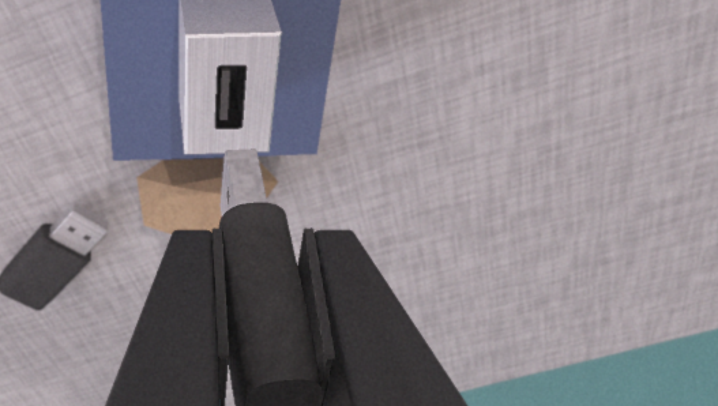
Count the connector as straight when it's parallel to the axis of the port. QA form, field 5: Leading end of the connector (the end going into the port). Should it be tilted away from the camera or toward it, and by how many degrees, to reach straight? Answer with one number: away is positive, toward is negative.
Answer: 11°
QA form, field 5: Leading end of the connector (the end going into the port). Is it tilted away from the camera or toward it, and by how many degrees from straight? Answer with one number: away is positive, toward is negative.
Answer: -11°
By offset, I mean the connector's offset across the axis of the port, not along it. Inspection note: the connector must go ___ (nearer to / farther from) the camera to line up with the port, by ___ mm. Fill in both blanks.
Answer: Farther from, 4 mm
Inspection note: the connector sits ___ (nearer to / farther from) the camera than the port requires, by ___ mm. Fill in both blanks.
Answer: Nearer to, 4 mm
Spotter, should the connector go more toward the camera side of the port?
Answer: No
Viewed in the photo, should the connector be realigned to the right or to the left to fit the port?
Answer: Right
